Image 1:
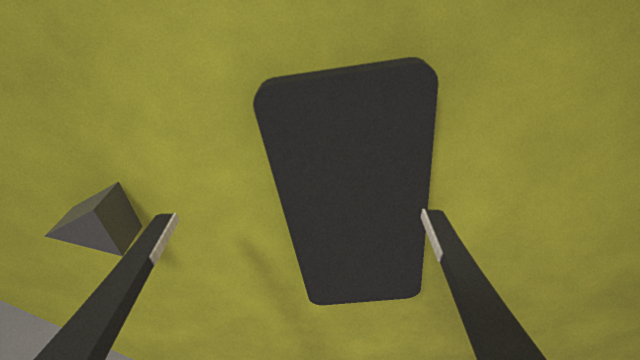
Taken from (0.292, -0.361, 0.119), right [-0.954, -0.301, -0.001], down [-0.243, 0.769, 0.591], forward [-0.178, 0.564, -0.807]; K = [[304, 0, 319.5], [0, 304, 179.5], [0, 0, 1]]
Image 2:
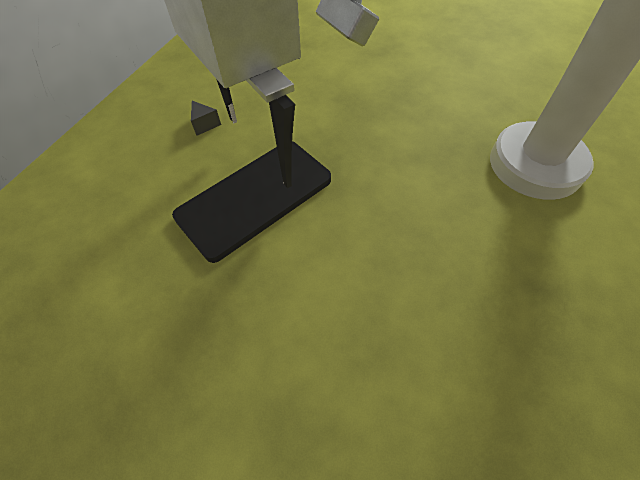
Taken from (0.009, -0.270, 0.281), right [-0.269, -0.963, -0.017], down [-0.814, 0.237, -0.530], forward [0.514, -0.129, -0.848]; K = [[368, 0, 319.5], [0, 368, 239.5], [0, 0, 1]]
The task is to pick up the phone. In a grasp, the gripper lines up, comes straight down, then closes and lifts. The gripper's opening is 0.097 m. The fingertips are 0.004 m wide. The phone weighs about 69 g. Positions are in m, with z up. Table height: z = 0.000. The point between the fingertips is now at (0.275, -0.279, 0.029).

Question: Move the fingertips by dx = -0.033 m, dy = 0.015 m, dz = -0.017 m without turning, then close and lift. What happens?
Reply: The fingers miss it, and close on air.

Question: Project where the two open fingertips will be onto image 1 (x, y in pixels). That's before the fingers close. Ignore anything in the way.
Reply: (259, 229) and (458, 226)
